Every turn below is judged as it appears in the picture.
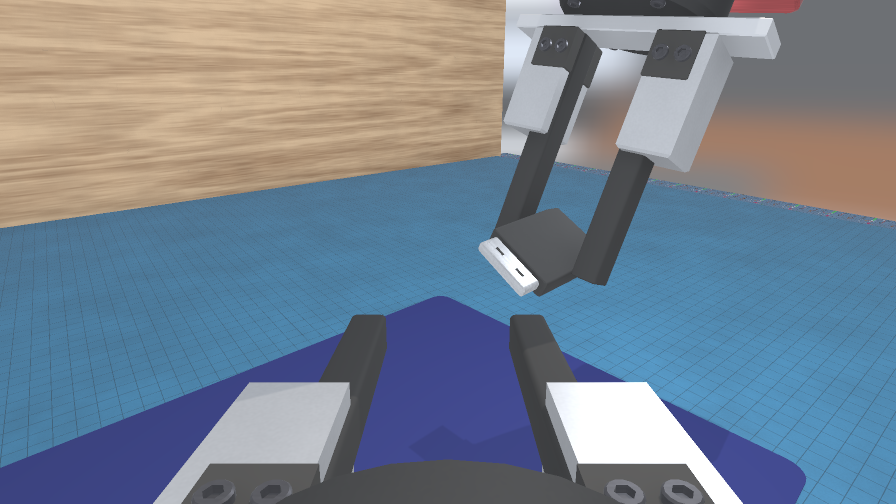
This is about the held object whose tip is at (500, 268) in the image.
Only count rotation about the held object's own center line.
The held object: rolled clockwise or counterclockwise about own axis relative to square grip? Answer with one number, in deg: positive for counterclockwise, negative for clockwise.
-23
